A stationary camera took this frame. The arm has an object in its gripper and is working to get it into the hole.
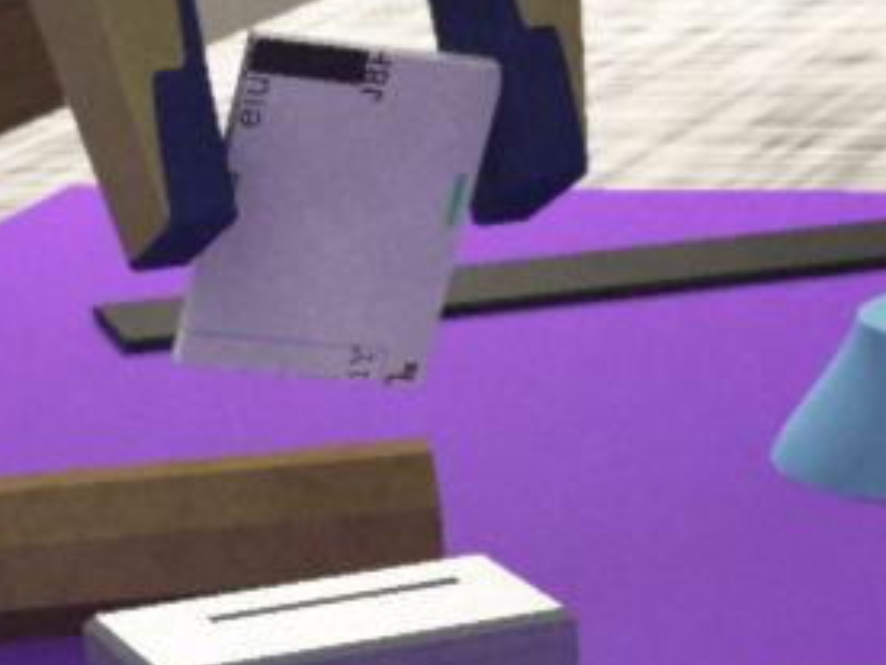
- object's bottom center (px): x=297, y=371
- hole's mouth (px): x=334, y=599
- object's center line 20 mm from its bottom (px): x=347, y=171
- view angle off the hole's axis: 74 degrees
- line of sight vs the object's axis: 68 degrees
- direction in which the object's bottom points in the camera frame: [-0.26, 0.85, 0.45]
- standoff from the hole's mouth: 20.0 mm
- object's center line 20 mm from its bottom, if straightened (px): x=281, y=155
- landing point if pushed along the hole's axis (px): x=313, y=581
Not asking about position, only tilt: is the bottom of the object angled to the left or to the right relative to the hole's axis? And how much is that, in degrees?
left, 17 degrees
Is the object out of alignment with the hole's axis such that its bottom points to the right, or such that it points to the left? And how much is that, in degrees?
left, 17 degrees
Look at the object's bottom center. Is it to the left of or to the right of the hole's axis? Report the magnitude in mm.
left, 1.8 mm
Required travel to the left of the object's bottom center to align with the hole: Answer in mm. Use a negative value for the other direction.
-1.8
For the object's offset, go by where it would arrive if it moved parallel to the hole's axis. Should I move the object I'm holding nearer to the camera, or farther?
I should move it nearer.
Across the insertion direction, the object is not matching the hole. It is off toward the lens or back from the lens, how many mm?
Back from the lens, 6.8 mm.
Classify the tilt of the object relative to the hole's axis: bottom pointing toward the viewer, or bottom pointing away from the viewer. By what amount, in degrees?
away, 11 degrees
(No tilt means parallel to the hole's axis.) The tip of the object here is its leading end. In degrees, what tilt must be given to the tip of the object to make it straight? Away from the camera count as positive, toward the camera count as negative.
-11°
